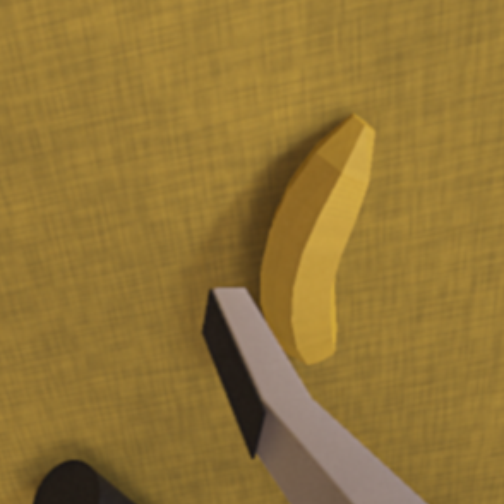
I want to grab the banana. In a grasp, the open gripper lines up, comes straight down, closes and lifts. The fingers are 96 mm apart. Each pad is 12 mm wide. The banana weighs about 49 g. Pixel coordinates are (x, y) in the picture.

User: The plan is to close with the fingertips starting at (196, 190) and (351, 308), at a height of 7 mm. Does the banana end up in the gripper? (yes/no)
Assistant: yes
